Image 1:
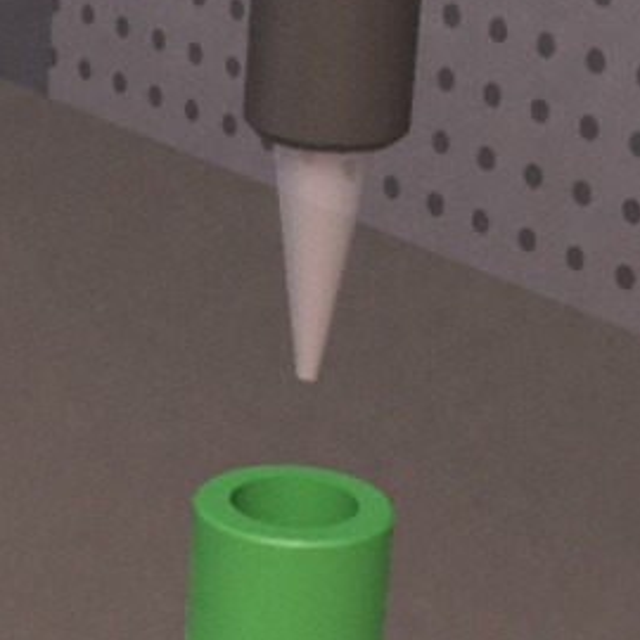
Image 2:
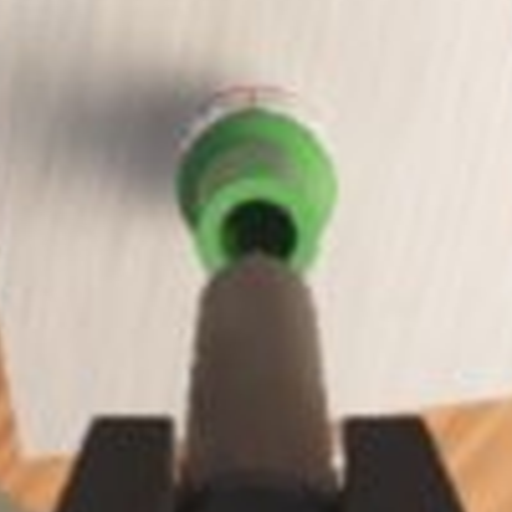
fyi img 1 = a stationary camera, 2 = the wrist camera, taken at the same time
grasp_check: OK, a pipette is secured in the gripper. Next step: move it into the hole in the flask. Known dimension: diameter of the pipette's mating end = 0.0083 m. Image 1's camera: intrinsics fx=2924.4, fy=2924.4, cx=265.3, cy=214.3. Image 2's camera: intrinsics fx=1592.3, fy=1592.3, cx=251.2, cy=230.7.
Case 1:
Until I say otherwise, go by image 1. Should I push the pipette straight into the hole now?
Yes. It's lined up and straight, so slide it straight in.
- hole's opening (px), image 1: [294, 502]
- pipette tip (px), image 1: [307, 376]
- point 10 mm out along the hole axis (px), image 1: [303, 386]
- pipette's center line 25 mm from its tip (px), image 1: [330, 73]
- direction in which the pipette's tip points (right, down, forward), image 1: [-0.07, 0.95, 0.29]
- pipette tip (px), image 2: [255, 258]
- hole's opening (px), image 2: [257, 237]
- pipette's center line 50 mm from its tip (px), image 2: [257, 411]
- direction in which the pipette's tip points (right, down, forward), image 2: [0.00, -0.26, 0.96]
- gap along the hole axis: 10.7 mm
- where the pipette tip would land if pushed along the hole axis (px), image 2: [255, 235]
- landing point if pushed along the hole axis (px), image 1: [297, 500]
